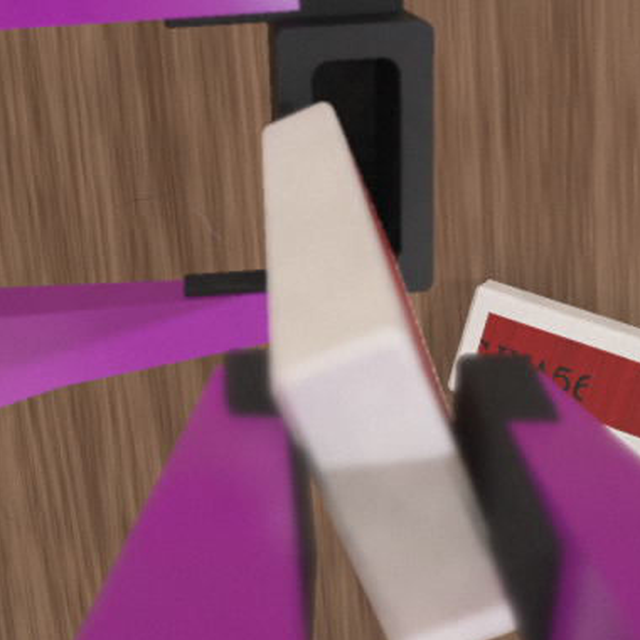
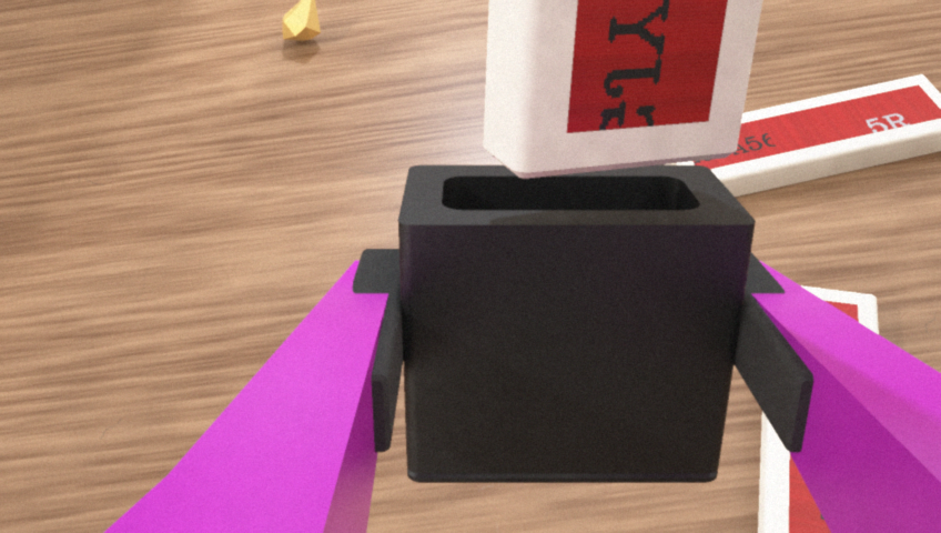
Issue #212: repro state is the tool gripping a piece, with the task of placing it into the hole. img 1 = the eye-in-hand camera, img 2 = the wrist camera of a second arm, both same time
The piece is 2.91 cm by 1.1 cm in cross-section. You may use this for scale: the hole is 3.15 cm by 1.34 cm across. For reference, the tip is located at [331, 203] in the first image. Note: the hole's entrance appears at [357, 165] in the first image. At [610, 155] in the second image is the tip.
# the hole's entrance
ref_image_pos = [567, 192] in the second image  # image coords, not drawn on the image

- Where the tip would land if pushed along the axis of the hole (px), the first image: [327, 194]
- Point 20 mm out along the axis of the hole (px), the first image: [372, 192]
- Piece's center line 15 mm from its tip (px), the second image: [624, 25]

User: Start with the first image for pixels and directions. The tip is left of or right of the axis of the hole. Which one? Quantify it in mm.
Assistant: Left, 4.4 mm

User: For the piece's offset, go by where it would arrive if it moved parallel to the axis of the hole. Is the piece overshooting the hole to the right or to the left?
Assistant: left

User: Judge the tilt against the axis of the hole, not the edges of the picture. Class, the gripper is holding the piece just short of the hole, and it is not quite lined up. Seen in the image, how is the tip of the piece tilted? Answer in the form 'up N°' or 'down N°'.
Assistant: up 2°

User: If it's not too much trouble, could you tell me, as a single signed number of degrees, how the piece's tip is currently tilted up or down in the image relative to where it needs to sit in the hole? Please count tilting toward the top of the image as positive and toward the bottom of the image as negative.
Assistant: +2°
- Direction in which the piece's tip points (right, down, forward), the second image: [-0.03, 0.90, 0.43]

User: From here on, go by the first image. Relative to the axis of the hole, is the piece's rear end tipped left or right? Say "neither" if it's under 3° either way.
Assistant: neither

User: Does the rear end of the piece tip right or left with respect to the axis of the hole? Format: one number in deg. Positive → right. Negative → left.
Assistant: -1
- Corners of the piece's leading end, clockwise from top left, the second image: [489, 153], [685, 136], [728, 157], [521, 178]
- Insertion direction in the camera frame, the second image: [0.00, 0.91, 0.41]
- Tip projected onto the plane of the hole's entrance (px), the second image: [606, 204]

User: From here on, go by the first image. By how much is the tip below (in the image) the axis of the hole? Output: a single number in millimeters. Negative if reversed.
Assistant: +4.5

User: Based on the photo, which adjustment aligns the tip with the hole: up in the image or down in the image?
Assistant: Up

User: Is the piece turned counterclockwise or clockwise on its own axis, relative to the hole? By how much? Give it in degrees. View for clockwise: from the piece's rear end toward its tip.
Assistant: Counterclockwise, 21°

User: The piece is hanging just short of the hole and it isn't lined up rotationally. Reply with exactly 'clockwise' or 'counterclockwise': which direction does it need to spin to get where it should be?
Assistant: clockwise
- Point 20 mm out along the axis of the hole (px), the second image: [575, 28]
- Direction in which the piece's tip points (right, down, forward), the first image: [0.01, -0.40, 0.92]
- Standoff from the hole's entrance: 6.1 mm

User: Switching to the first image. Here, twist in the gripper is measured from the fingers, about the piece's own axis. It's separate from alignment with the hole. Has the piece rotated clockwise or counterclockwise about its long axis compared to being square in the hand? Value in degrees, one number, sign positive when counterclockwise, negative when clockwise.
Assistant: +25
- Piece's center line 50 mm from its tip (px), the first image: [356, 313]
